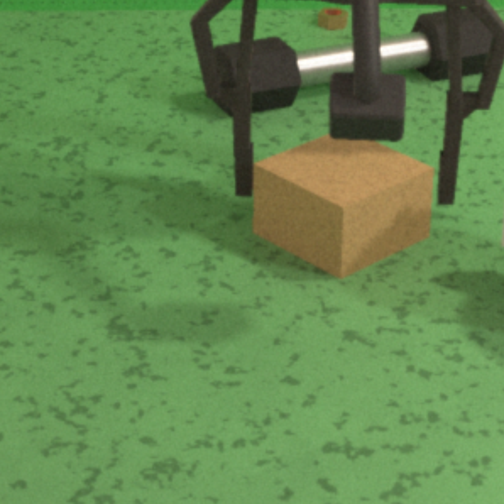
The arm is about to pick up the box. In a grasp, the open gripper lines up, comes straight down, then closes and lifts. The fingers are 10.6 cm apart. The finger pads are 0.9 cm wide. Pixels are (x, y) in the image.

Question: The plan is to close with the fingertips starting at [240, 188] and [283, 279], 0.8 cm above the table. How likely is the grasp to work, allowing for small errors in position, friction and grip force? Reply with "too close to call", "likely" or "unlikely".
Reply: unlikely
